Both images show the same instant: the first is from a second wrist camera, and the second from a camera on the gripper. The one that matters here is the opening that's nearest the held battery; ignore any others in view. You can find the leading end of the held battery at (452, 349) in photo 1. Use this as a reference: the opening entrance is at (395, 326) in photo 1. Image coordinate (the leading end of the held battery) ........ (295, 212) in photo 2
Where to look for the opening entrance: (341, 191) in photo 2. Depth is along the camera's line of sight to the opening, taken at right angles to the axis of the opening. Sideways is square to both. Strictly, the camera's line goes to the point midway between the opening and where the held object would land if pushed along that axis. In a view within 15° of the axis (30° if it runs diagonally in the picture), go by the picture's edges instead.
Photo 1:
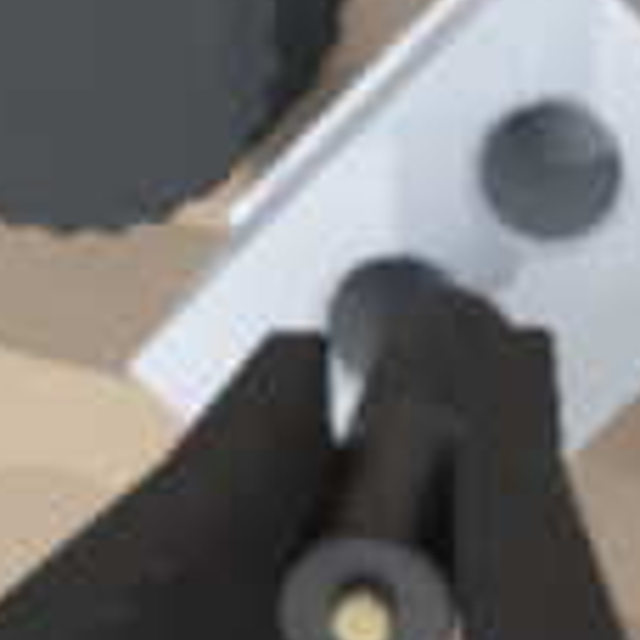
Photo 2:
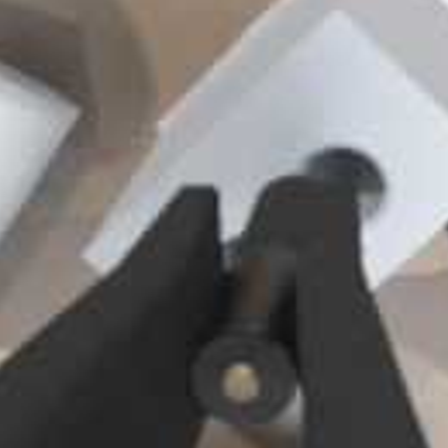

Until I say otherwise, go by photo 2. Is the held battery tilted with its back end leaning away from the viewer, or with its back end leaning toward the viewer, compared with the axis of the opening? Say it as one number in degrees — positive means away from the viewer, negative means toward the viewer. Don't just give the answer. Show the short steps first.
If it were straight, the held battery would be seen about 25° from end-on
It's seen about 22° from end-on
Its back end leans 25 - 22 = 3° toward the viewer, so its leading end points away from the viewer
Answer: -3
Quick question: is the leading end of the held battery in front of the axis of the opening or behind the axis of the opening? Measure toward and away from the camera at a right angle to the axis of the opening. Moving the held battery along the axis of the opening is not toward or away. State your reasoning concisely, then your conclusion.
Photo 2: leading end at (295, 212), opening at (341, 191)
Photo 1: leading end at (452, 349), opening at (395, 326)
Let g be the gap along the axis, d the offset away from photo 2's camera, and s the offset to the right in photo 2
s ≈ -4.9 mm
In photo 2 it looks 4.0 mm out along the axis: 0.4 g + 0.92 d + 0.03 s = 4.0
In photo 1 it looks 0.0 mm out along the axis: 0.31 g - 0.94 d + 0.11 s = 0.0
Solving: g = 6.6 mm, d = 1.6 mm
Answer: Behind
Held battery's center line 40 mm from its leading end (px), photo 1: (375, 582)
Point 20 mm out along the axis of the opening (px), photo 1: (361, 408)
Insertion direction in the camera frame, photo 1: [-0.05, -0.24, 0.97]
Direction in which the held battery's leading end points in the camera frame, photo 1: [-0.03, -0.29, 0.96]
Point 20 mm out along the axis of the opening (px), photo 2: (324, 258)
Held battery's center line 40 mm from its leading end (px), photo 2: (248, 359)
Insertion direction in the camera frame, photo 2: [-0.01, -0.34, 0.94]
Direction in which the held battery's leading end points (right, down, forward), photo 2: [-0.03, -0.29, 0.96]
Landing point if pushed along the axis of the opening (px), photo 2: (302, 192)
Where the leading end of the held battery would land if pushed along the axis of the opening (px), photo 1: (460, 324)
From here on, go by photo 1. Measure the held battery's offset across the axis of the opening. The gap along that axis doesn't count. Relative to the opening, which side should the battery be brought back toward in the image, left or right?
Left
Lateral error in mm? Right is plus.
4.7 mm
